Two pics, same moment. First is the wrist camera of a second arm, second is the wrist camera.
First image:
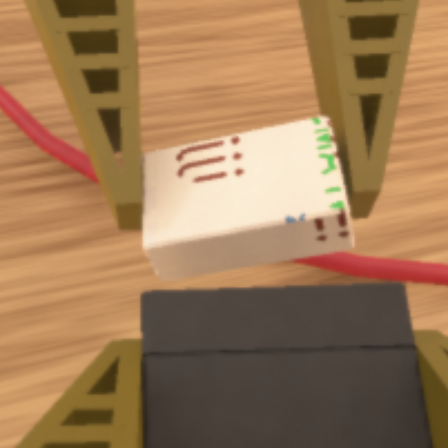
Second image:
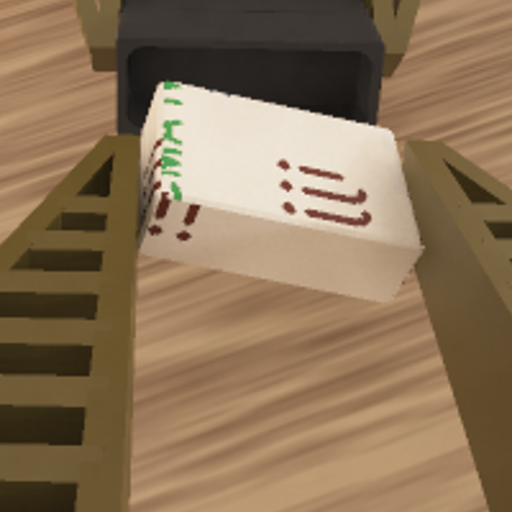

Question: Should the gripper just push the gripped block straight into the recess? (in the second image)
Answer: No. Tilt the gripped block's rear end 2° right and 12° toward the camera, pivoting on its leading end. Turn it 14° counterclockwise, as seen from its rear end. Shift the gripped block 1.9 mm left and 1.6 mm toward the camera. Then push it straight in.
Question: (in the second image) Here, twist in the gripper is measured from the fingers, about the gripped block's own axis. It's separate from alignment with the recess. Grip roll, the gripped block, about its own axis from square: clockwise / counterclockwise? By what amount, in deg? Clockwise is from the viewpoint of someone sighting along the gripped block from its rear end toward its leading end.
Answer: clockwise, 14°
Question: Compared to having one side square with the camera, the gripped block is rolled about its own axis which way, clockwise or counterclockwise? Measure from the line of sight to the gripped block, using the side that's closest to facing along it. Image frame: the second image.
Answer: clockwise
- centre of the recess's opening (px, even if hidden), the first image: (267, 304)
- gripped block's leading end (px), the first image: (249, 249)
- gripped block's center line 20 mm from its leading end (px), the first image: (239, 165)
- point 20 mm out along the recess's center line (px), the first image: (257, 201)
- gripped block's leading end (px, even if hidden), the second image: (266, 132)
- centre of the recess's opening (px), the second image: (247, 91)
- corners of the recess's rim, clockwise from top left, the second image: (126, 46), (374, 51), (365, 134), (126, 128)
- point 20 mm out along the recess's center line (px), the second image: (256, 157)
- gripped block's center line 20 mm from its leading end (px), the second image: (276, 234)
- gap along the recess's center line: 11.0 mm
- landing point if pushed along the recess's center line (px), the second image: (260, 97)
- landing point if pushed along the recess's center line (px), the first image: (254, 307)
